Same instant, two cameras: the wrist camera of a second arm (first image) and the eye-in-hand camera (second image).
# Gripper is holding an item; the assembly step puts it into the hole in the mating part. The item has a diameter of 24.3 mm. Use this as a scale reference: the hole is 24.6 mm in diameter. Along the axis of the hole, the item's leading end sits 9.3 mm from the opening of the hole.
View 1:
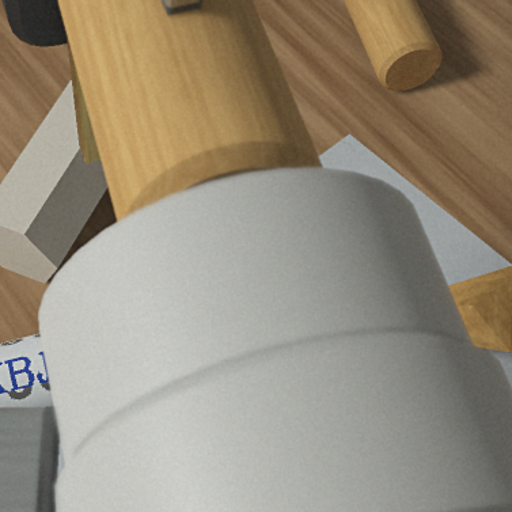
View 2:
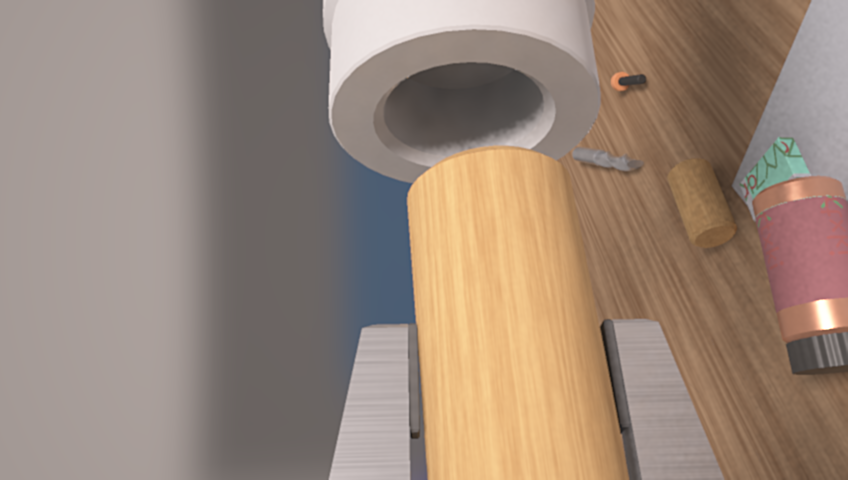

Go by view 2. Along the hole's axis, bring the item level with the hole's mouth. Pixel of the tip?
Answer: [483, 131]
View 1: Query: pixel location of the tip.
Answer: [229, 228]
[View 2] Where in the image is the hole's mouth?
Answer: [463, 121]
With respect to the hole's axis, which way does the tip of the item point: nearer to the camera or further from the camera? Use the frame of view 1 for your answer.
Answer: Nearer
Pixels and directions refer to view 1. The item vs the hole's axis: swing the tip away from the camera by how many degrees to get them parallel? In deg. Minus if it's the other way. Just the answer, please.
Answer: 2.6
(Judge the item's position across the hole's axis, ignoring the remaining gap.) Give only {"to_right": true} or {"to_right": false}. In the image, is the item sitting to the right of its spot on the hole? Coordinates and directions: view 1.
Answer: {"to_right": true}
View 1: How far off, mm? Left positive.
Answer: -1.9 mm
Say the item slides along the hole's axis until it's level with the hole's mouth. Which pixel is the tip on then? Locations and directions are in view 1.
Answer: [252, 298]
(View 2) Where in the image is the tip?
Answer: [487, 183]
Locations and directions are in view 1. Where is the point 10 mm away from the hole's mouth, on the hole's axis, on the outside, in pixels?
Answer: [206, 211]
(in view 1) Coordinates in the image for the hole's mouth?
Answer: [230, 288]
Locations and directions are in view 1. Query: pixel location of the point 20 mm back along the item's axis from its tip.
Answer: [186, 101]
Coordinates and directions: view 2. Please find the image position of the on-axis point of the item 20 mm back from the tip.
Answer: [503, 308]
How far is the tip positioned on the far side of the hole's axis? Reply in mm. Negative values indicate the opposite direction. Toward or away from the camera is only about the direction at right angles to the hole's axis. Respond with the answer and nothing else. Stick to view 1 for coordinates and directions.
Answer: 3.7
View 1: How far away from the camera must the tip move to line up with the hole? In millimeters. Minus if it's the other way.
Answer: -3.7
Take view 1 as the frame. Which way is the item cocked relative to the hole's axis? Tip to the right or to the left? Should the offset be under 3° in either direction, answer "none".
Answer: none
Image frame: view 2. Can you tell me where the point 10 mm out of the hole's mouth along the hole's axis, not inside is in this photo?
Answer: [467, 178]
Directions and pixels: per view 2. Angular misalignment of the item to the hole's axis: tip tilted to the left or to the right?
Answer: Left
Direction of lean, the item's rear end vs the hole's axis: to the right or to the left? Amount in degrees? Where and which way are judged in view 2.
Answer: 2.9° right
